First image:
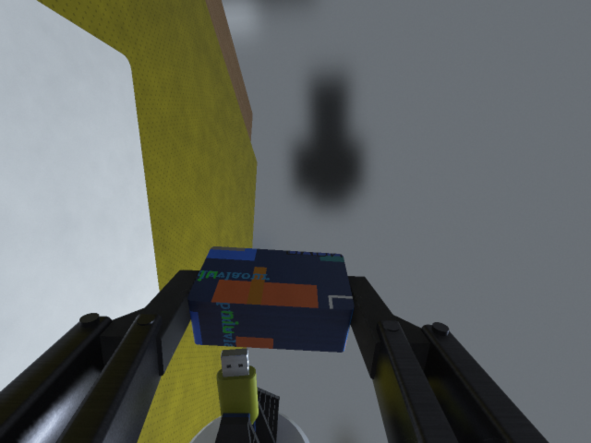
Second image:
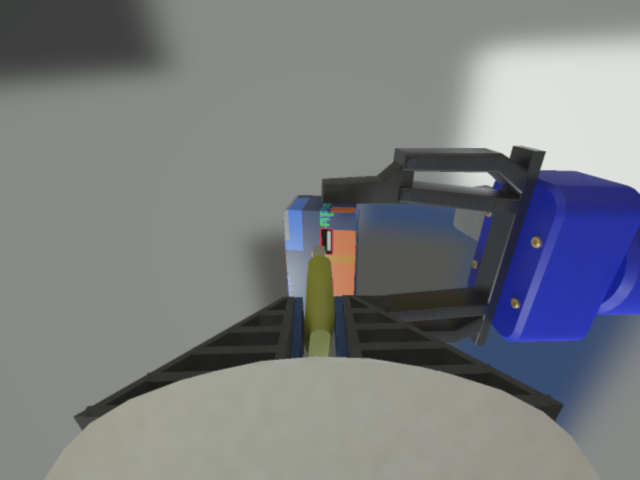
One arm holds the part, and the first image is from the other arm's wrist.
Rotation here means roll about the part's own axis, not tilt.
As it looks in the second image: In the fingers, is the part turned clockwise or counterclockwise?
Clockwise
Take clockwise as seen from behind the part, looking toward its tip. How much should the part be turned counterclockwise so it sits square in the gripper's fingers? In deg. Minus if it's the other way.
6
